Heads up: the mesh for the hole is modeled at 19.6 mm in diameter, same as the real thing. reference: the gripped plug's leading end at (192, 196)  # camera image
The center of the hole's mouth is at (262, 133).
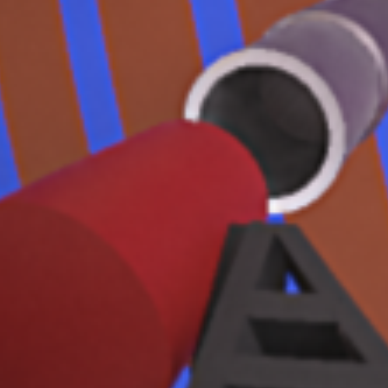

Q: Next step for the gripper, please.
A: It's lined up and straight, so slide it straight in.

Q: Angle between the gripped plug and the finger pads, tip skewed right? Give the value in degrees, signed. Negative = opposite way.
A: 0

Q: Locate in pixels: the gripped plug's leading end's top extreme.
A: (186, 119)

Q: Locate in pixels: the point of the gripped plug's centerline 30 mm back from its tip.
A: (59, 318)

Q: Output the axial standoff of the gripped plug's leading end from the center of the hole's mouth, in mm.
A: 28 mm

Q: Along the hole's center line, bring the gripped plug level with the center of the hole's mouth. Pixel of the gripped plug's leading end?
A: (262, 134)

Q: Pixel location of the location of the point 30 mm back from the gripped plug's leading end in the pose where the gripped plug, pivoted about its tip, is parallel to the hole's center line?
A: (60, 318)
